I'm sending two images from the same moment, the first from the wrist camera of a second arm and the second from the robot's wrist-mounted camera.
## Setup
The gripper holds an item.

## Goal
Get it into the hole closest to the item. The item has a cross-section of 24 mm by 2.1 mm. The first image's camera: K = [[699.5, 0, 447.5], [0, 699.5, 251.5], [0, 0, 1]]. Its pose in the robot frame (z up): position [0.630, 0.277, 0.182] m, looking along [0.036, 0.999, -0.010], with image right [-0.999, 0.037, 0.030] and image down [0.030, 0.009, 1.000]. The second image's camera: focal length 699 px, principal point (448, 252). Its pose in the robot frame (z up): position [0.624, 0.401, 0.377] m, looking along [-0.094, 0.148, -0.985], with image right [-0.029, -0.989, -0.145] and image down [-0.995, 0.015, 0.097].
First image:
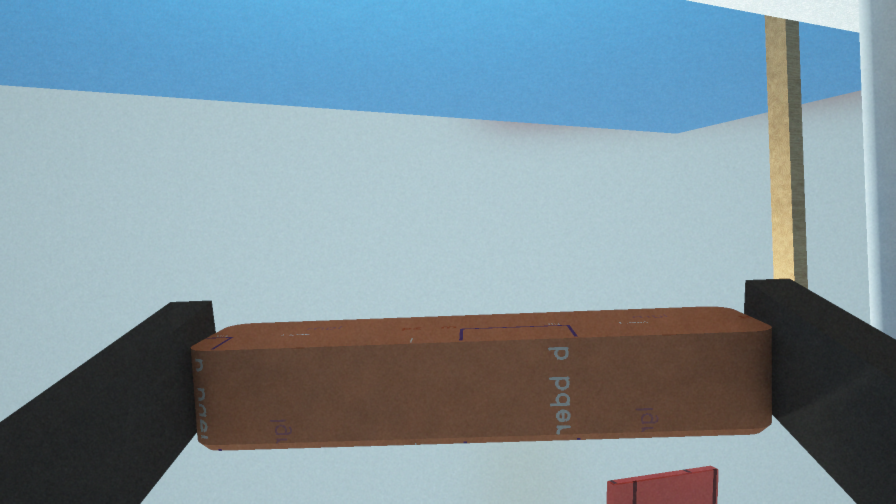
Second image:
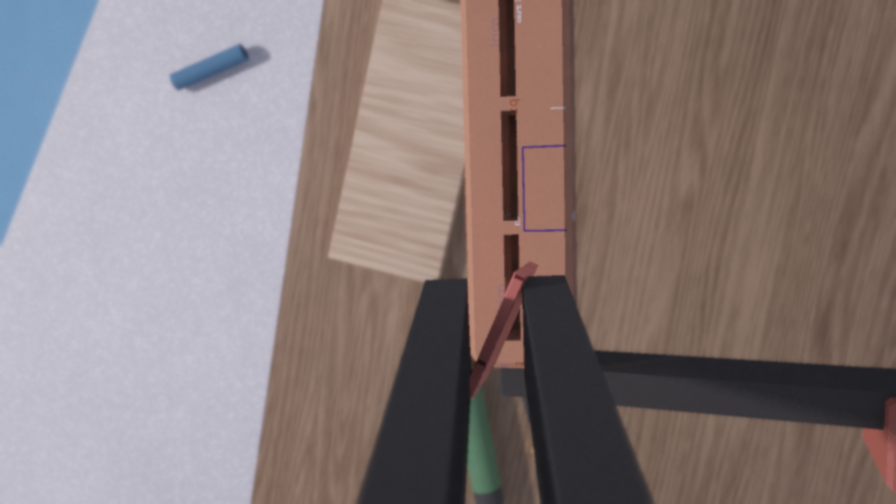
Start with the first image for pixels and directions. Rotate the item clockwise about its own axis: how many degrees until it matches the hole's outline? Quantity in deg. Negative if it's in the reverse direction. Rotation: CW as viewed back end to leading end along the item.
-24
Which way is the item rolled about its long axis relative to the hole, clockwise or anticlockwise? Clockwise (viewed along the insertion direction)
clockwise
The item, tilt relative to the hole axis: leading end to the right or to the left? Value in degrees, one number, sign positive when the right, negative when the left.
3
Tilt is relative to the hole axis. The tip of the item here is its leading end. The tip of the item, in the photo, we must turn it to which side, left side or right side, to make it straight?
left
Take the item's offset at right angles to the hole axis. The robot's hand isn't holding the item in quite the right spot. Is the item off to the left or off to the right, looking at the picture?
It's off to the right.
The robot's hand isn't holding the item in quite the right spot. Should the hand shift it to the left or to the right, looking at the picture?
It should shift it to the left.
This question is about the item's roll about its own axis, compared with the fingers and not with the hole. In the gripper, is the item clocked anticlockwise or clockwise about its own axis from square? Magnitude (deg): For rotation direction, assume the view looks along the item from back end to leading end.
clockwise, 25°
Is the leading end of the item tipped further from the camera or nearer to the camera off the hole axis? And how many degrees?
further, 3°
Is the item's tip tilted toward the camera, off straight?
No.
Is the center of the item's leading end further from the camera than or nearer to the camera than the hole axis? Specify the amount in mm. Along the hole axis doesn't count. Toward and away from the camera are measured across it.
nearer, 1 mm
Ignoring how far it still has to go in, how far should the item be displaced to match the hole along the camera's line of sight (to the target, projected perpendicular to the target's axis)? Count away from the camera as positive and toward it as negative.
+1 mm
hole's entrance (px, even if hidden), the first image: (641, 414)
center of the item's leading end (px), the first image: (664, 474)
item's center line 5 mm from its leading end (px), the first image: (663, 500)
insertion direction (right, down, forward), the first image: [-0.04, -1.00, -0.09]
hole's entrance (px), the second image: (512, 288)
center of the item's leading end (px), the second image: (512, 312)
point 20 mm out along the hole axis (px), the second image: (497, 303)
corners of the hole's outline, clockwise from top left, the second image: (503, 234), (519, 234), (521, 341), (505, 340)
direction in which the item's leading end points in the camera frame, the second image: [0.20, -0.05, 0.98]
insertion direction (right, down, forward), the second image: [0.24, -0.11, 0.96]
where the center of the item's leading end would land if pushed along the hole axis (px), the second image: (519, 303)
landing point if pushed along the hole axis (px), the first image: (663, 416)
